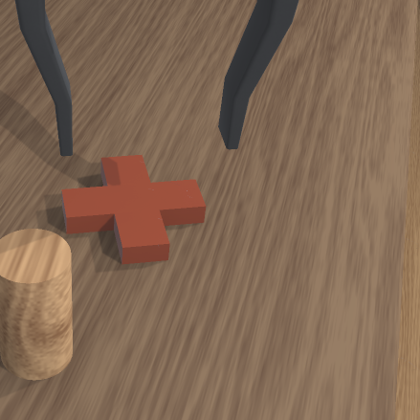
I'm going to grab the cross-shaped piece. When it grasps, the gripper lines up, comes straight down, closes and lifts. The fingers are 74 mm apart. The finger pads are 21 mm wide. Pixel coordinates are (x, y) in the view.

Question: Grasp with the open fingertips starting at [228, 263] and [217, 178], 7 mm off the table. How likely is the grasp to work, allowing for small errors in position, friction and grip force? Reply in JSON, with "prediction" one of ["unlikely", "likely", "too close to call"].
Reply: {"prediction": "unlikely"}
